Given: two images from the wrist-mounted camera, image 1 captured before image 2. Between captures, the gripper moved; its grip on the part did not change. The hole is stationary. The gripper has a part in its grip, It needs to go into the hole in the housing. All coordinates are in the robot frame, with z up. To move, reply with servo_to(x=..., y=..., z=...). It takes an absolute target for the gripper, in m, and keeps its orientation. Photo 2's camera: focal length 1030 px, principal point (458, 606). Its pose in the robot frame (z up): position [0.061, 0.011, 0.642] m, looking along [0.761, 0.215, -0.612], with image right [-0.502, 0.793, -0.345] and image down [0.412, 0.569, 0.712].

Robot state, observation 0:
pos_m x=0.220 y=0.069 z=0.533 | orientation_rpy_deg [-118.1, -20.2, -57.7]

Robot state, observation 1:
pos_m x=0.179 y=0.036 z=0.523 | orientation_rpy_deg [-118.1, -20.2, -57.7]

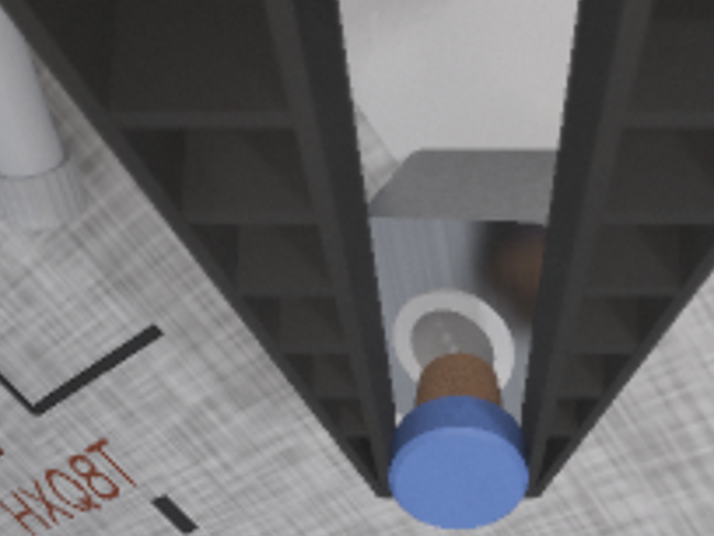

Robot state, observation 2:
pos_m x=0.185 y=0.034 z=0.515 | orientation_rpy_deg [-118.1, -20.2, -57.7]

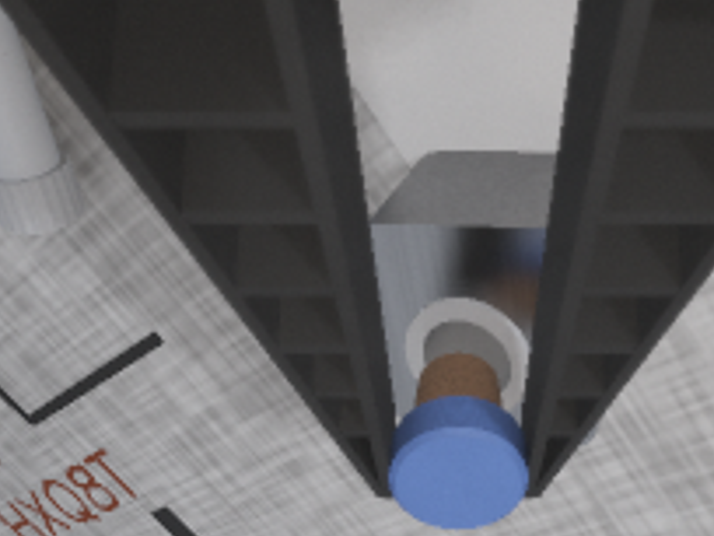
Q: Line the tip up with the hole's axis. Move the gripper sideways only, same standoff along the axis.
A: servo_to(x=0.183, y=0.033, z=0.515)
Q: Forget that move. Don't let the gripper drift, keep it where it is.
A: servo_to(x=0.185, y=0.034, z=0.515)
